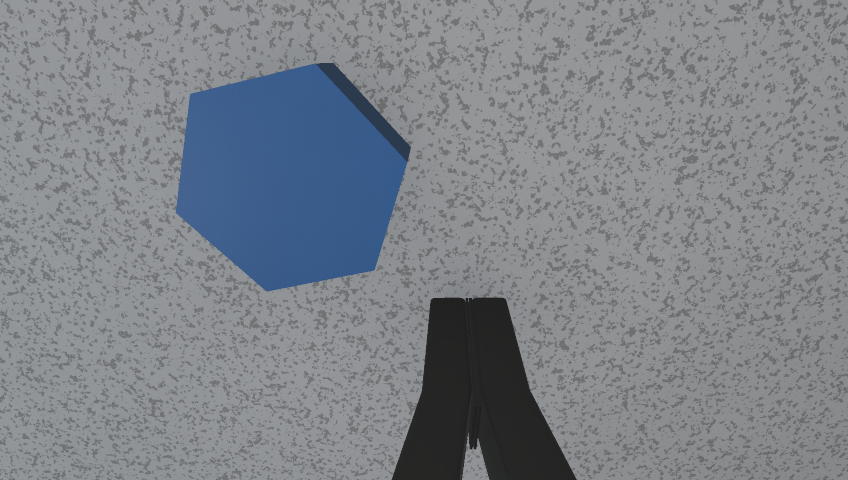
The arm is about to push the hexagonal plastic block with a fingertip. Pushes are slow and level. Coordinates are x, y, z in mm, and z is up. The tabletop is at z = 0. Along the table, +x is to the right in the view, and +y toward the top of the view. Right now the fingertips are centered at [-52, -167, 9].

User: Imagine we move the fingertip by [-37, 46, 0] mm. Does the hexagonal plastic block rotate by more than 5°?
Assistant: Yes.

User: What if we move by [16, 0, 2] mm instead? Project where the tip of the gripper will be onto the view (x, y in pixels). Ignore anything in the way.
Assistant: [523, 327]
